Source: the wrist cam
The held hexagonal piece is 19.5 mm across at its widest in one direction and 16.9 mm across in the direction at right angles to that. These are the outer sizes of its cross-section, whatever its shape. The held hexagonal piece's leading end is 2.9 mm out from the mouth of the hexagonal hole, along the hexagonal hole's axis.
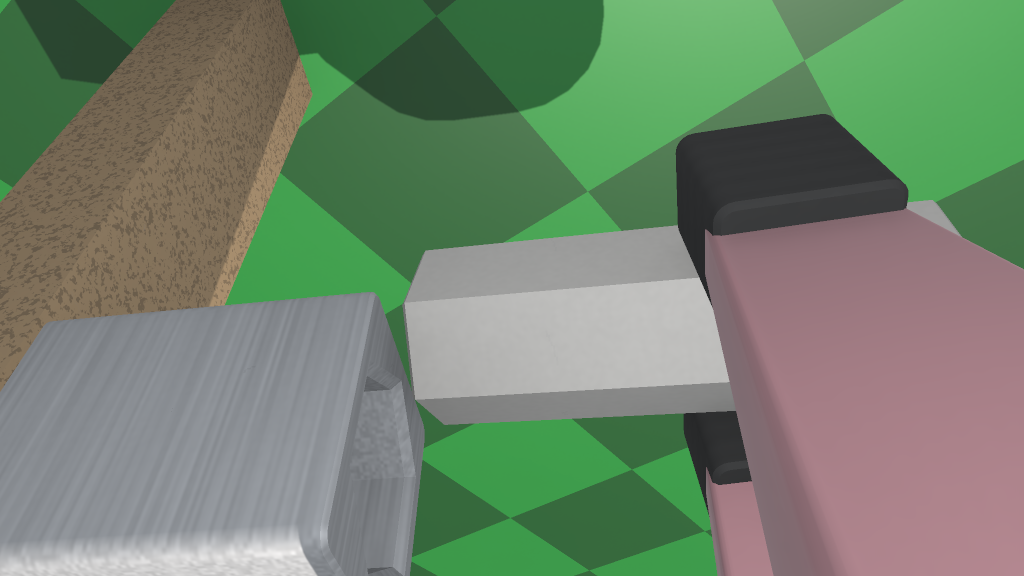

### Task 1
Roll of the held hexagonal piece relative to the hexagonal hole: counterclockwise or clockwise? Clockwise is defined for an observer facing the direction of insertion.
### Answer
clockwise
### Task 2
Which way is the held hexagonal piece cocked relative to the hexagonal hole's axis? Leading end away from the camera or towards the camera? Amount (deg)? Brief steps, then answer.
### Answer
Leading end at (431, 338)
30 mm back along its center line: (711, 317)
If it were straight, that would be at (707, 315)
The difference has a component of 6.1 px towards the camera
At about 1.84 px/mm, that's 6.1 / 1.84 = 3.3 mm
Its rear end leans asin(3.3 / 30) = 6° that way, so its leading end points away from the camera
So: away, 6°
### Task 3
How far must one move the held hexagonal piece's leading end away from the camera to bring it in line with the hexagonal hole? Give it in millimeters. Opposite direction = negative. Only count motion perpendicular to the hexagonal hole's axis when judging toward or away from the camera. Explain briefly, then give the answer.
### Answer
Leading end at (431, 338), hexagonal hole at (387, 472)
Gap along the axis ≈ 2.9 mm
Pushed straight in, it lands at (406, 340)
Its miss has a component of 25.6 px away from the camera
Scale that way ≈ 2.48 px/mm
Offset = 25.6 / 2.48 = 10.3 mm
So: -10.3
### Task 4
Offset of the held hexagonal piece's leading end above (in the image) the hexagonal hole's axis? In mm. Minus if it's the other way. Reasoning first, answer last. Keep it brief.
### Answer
Leading end at (431, 338), hexagonal hole at (387, 472)
Gap along the axis ≈ 2.9 mm
Pushed straight in, it lands at (406, 340)
Its miss has a component of 128.8 px up in the image
Scale that way ≈ 9.83 px/mm
Offset = 128.8 / 9.83 = 13.1 mm
So: 13.1
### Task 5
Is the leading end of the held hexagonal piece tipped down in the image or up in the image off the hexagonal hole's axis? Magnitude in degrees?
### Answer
up, 1°
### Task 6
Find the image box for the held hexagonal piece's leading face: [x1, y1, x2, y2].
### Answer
[402, 255, 455, 422]
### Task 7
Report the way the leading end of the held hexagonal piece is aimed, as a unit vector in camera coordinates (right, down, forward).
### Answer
[-0.98, 0.08, 0.20]
